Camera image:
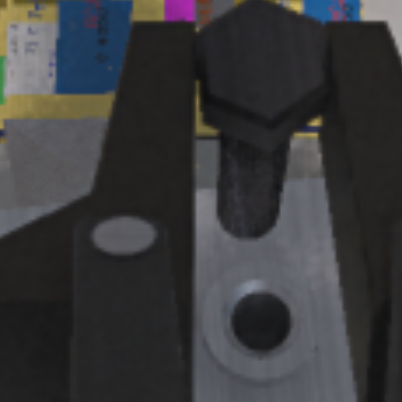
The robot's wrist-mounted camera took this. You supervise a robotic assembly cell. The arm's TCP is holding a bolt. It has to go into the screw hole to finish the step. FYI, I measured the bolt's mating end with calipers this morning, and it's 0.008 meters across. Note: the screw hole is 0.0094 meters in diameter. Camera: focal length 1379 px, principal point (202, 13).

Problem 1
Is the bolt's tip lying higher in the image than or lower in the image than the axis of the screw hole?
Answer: Higher

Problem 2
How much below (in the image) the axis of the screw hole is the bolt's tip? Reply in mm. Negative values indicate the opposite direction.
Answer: -3.1

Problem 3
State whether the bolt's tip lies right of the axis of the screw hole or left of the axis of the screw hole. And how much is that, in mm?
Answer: Left, 2.8 mm

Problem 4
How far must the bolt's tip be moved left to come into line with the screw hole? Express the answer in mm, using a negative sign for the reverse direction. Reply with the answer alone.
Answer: -2.8

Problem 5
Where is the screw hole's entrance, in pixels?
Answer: (261, 318)

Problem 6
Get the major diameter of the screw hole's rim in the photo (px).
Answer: 61 px

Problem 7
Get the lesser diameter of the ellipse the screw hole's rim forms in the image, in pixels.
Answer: 60 px

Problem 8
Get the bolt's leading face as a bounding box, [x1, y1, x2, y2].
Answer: [217, 182, 278, 240]

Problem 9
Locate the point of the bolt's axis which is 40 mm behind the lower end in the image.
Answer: (259, 88)

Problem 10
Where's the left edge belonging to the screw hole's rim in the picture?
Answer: (230, 318)

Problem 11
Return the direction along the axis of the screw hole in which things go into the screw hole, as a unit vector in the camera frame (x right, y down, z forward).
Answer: [0.01, 0.44, 0.90]

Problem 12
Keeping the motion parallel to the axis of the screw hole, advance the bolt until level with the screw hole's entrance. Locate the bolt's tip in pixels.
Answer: (243, 298)

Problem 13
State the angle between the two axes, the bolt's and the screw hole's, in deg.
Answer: 0.7°
